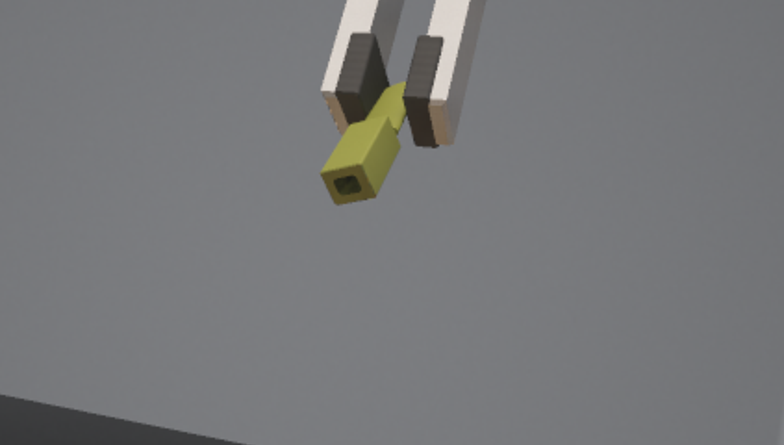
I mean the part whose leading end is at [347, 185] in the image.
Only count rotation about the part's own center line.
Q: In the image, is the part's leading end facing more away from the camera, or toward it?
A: Toward

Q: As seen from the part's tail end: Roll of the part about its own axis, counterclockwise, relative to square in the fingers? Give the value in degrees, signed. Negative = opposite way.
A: -20
